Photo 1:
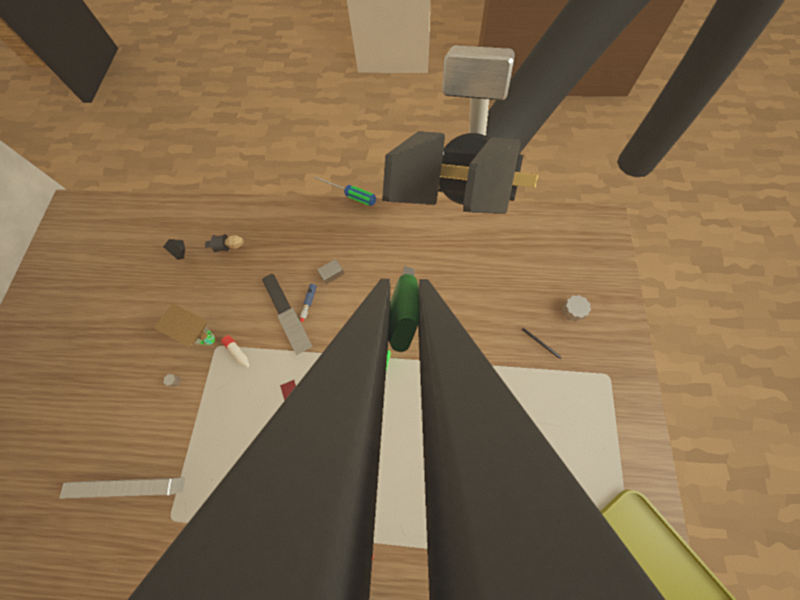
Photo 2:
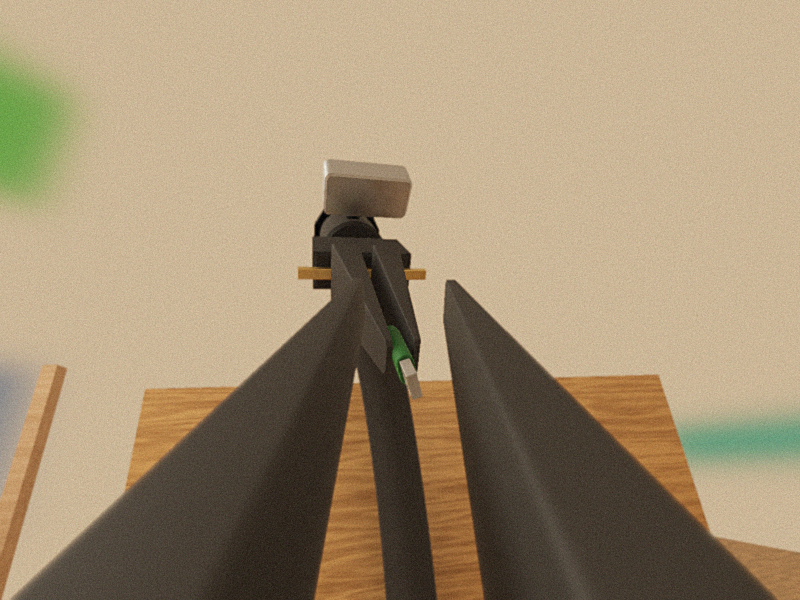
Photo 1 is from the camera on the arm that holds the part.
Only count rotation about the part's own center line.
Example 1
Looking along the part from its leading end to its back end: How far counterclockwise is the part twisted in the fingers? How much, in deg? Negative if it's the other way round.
18

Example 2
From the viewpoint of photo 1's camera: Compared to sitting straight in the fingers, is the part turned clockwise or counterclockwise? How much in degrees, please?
18 degrees clockwise
